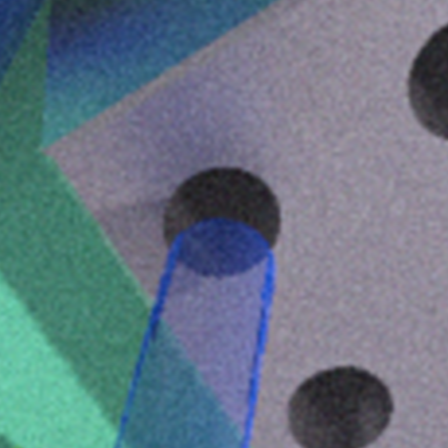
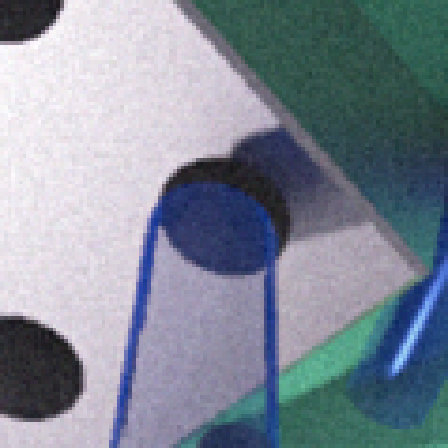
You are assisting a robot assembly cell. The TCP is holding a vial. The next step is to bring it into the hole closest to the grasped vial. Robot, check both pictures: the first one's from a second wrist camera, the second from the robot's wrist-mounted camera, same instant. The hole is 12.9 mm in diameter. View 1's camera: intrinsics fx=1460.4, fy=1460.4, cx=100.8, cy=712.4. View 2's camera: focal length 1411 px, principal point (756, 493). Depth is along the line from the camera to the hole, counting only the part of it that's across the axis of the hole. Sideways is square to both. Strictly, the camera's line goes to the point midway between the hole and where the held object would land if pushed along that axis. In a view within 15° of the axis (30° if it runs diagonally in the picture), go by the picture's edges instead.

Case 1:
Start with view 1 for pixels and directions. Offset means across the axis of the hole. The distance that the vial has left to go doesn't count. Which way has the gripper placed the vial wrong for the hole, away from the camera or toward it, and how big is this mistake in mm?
Away from the camera, 1.1 mm.
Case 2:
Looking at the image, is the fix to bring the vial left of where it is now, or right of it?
The fix is to bring it right.
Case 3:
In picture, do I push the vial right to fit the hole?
Yes
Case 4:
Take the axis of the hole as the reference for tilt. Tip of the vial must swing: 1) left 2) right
1
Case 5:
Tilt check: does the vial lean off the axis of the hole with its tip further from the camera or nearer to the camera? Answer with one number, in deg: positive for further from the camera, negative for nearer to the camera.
+3
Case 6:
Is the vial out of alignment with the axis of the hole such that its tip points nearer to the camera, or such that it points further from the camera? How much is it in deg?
3° further
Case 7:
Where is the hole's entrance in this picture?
(221, 223)
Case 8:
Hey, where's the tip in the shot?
(221, 267)
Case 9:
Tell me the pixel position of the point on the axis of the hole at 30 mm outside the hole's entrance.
(240, 378)
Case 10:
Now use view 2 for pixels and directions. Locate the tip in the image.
(211, 236)
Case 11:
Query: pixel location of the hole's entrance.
(224, 218)
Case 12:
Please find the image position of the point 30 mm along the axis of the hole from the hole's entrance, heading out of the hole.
(153, 357)
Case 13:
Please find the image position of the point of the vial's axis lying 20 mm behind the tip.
(204, 334)
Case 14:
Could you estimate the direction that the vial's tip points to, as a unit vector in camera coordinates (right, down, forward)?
[-0.27, -0.56, 0.78]
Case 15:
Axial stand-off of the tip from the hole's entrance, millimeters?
7.4 mm
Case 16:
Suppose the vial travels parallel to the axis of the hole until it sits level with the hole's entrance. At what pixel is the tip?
(226, 207)
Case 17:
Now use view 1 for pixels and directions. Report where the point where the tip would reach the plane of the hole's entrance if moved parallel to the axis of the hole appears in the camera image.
(217, 233)
